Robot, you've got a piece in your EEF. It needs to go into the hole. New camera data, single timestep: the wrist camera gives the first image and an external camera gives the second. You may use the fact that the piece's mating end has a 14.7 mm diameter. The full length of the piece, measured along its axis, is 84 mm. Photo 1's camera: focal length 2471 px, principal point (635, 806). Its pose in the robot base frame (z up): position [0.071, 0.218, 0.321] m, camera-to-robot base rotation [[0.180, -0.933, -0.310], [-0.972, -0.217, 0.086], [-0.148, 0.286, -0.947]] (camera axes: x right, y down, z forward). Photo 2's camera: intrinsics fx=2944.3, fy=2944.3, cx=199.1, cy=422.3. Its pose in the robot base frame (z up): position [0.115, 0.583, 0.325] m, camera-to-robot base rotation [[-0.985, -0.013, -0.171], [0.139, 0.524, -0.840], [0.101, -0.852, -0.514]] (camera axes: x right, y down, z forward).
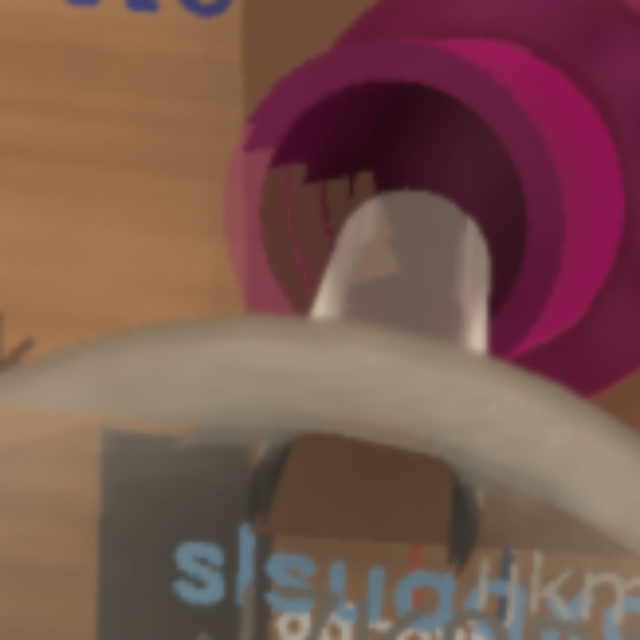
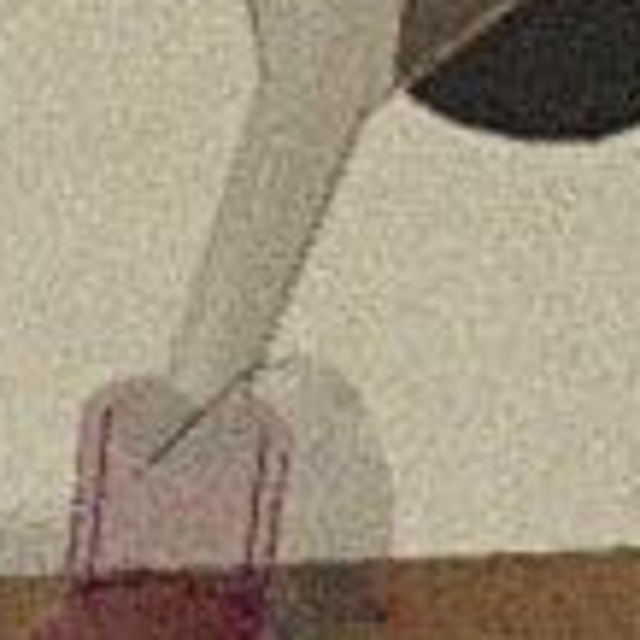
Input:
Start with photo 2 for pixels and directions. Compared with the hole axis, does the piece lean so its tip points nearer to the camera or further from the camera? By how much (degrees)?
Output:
14.5 degrees nearer

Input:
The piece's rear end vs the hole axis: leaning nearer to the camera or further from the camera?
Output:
further

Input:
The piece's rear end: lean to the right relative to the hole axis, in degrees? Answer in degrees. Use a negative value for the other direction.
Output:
13.3

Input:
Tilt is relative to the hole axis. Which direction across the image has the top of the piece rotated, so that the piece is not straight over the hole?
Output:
Right

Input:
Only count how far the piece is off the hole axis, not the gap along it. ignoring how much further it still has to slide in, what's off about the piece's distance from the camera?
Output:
it's too far
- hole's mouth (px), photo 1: (392, 221)
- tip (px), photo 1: (412, 263)
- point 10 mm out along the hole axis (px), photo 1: (360, 229)
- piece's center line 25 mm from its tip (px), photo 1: (385, 403)
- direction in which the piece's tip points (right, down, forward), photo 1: [0.00, -0.57, 0.82]
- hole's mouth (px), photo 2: (186, 425)
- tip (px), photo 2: (204, 389)
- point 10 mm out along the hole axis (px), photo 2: (193, 359)
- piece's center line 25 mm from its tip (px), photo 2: (270, 212)
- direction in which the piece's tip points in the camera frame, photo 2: [-0.34, 0.90, 0.27]
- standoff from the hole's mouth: 4 mm
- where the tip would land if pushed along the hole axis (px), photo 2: (201, 414)
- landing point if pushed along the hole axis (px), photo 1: (423, 259)

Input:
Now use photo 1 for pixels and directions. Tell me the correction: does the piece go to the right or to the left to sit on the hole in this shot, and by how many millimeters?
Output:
To the left, 2 millimeters

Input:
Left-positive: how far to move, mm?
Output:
2 mm
